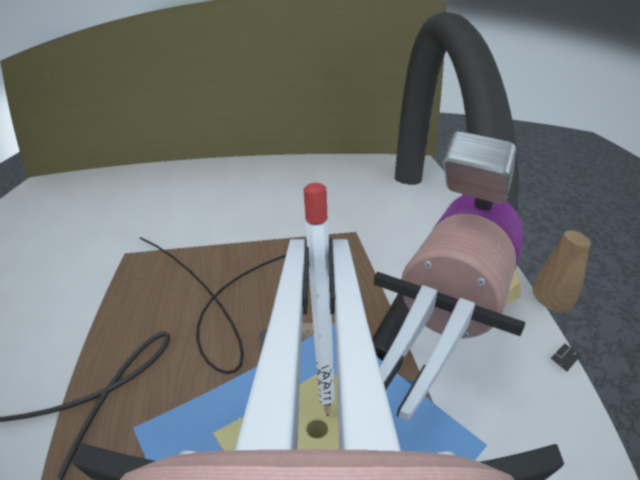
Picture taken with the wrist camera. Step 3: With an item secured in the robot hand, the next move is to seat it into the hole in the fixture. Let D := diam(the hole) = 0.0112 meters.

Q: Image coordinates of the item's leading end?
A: (327, 416)
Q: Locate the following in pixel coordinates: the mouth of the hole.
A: (317, 428)
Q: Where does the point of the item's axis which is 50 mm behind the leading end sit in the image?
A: (324, 353)
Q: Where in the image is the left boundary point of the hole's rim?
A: (306, 428)
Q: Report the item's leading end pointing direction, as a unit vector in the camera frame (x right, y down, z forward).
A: [0.05, 0.87, 0.48]
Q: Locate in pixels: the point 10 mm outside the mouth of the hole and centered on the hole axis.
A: (316, 419)
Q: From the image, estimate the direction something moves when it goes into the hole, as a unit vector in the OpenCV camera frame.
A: [0.01, 0.84, 0.54]
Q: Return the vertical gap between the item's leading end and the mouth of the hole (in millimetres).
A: 1.0 mm
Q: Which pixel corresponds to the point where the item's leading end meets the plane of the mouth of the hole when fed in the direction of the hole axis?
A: (327, 417)
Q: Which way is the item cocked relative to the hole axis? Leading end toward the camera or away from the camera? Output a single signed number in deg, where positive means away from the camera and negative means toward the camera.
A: -4
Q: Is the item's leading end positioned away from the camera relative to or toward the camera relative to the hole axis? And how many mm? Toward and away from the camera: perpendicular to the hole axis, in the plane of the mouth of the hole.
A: Away, 6.7 mm
